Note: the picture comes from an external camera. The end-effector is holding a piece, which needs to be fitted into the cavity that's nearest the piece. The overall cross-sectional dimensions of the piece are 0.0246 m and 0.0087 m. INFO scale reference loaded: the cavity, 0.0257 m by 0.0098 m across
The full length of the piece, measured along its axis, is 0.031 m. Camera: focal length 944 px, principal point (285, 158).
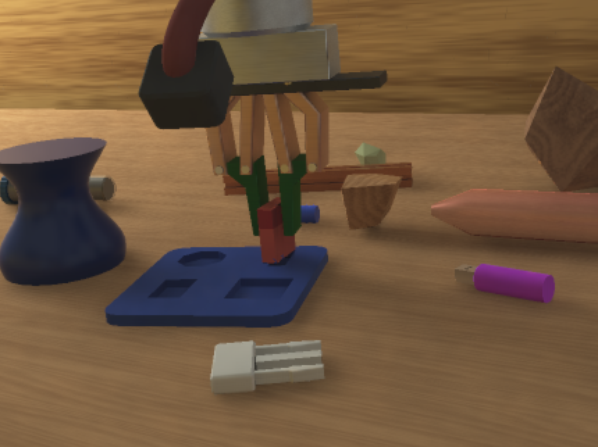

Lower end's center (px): (279, 256)
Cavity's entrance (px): (282, 257)
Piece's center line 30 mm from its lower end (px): (274, 204)
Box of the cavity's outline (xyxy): [267, 250, 295, 265]
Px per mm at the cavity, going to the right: 1.8
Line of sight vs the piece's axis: 72 degrees
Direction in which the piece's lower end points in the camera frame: [0.09, 0.97, 0.21]
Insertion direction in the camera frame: [0.09, 0.97, 0.21]
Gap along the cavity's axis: 1 mm
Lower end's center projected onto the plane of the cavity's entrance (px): (279, 259)
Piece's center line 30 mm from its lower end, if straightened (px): (274, 204)
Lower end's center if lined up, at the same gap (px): (281, 255)
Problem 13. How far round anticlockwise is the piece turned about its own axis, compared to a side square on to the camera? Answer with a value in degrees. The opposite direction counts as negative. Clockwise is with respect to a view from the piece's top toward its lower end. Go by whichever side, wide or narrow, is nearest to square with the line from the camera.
-28
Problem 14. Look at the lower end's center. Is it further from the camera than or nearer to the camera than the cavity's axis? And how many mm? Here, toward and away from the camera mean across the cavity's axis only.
Unclear from this view: probably between 4 mm nearer and 7 mm further. I'd look again from closer, or from another side.
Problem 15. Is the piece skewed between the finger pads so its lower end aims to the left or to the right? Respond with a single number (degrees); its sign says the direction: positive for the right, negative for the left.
0
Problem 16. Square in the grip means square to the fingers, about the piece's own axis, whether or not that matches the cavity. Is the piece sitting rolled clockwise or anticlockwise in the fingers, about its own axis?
Clockwise
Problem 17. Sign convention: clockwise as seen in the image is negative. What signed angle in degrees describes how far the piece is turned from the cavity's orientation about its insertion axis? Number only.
-12
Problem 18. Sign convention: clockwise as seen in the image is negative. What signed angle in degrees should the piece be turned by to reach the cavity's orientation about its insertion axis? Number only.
12
